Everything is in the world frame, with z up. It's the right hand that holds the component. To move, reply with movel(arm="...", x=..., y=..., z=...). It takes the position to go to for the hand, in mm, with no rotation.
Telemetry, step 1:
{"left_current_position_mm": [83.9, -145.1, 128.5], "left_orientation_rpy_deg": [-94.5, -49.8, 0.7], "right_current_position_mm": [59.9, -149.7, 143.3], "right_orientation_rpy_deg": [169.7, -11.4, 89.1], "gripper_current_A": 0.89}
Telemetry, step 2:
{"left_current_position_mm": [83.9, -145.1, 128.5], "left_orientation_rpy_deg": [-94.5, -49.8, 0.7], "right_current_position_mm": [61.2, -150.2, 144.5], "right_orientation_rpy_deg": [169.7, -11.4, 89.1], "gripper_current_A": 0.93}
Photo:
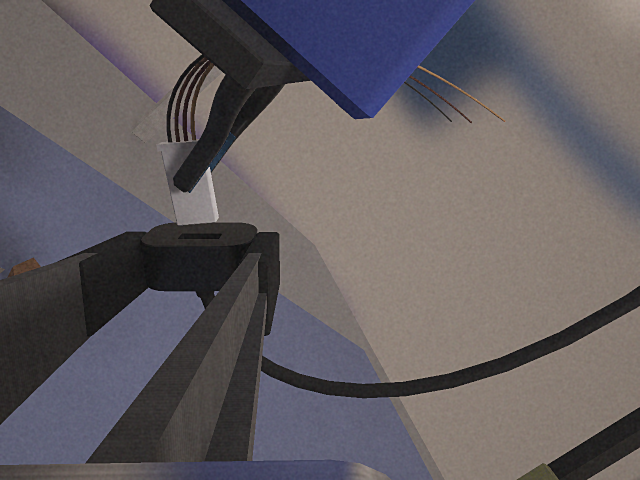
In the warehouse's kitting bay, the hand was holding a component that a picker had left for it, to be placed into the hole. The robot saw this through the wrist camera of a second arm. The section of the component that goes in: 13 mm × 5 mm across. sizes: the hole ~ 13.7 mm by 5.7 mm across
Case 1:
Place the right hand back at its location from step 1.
movel(arm="right", x=59.9, y=-149.7, z=143.3)
